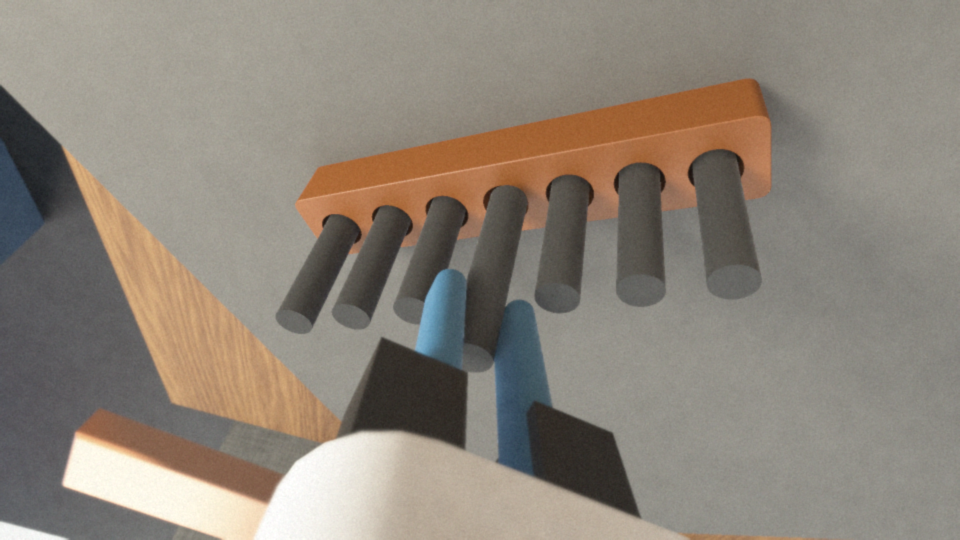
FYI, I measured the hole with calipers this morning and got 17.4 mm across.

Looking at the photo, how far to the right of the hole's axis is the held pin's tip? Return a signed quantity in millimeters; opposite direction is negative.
0.9
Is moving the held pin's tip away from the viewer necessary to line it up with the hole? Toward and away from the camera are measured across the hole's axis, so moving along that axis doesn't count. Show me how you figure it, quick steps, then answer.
Tip at [509, 200], hole at [505, 204]
Gap along the axis ≈ 3.3 mm
Pushed straight in, it lands at [510, 194]
Its miss has a component of 10.3 px toward the viewer
Scale that way ≈ 2.08 px/mm
Offset = 10.3 / 2.08 = 5.0 mm
Answer: yes
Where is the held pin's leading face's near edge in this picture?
[512, 185]
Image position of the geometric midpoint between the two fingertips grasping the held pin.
[480, 306]
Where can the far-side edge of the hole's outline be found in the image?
[501, 220]
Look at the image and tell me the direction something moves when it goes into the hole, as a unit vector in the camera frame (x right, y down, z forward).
[0.18, -0.71, 0.68]
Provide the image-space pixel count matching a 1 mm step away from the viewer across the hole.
2.0
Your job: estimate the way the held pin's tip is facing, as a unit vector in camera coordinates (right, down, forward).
[0.19, -0.71, 0.68]
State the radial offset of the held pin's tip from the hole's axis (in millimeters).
5.0 mm
